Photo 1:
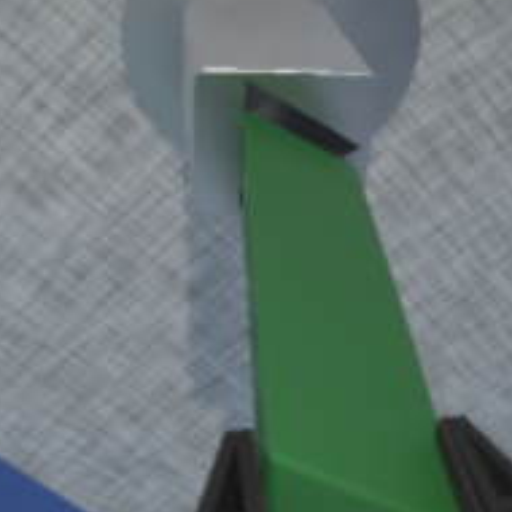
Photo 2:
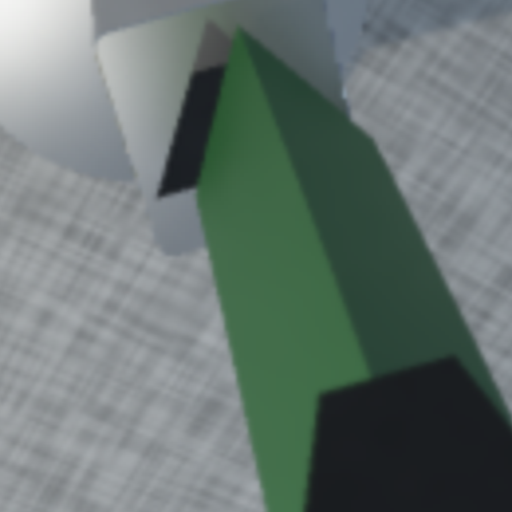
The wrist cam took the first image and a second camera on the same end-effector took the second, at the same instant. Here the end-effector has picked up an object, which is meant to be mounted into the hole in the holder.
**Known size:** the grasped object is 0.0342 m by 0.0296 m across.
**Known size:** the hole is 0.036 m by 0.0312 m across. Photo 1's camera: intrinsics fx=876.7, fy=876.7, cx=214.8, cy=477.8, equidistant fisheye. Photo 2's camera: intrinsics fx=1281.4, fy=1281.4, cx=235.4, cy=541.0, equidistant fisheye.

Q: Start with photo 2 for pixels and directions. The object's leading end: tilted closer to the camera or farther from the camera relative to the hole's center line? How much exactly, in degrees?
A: 3° closer

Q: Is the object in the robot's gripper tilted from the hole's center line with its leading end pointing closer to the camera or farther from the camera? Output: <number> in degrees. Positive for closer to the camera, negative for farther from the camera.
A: 3

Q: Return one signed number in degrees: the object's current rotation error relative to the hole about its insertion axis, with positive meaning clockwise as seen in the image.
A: -3

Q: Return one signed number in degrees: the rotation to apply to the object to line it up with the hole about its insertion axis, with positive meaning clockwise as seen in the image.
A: 3
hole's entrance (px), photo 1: (283, 145)
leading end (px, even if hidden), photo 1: (279, 166)
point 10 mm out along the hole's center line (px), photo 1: (288, 160)
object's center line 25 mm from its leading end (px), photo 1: (286, 208)
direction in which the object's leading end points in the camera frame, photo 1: [0.00, -0.69, 0.72]
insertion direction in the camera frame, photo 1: [-0.06, -0.69, 0.72]
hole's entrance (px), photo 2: (236, 122)
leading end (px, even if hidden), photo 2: (268, 118)
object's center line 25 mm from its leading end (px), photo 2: (291, 181)
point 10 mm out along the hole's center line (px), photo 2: (243, 143)
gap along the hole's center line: 0.7 mm
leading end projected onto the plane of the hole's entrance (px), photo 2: (268, 117)
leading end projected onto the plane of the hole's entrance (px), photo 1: (279, 165)

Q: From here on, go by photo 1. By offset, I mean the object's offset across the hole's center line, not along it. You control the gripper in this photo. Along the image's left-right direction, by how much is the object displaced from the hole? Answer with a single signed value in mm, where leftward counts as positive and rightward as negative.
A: +2.5 mm

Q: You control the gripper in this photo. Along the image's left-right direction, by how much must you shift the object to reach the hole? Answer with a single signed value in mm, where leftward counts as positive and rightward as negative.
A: -2.5 mm
